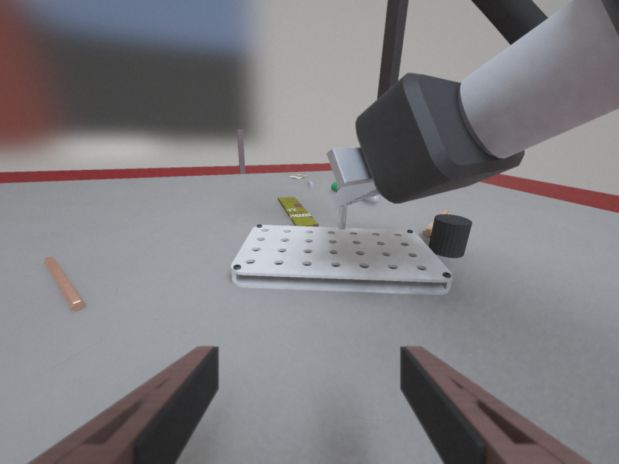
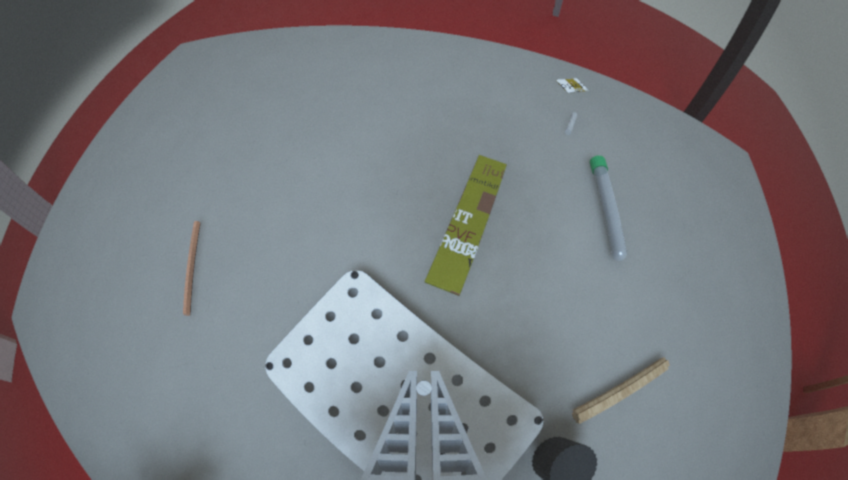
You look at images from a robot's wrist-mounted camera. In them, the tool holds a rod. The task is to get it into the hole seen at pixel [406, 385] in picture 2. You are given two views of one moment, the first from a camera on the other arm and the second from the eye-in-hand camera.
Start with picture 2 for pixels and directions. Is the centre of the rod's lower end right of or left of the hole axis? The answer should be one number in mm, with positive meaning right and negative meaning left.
10
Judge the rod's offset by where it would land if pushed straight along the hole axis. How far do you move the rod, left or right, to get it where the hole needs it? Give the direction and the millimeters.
10 mm left
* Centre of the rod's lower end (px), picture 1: (341, 228)
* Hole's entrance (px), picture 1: (332, 241)
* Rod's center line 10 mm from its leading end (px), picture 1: (342, 217)
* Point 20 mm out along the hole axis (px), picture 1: (334, 219)
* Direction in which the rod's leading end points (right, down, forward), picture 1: [-0.03, 0.93, 0.37]
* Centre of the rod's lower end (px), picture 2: (424, 385)
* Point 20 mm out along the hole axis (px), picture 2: (404, 386)
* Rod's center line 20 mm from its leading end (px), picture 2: (424, 387)
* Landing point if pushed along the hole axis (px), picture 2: (424, 385)
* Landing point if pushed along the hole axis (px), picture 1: (340, 239)
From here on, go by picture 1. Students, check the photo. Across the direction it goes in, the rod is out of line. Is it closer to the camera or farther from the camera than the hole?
Farther
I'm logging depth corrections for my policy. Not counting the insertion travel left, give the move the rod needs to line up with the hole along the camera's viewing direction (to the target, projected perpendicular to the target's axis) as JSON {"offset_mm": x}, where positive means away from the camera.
{"offset_mm": -7}
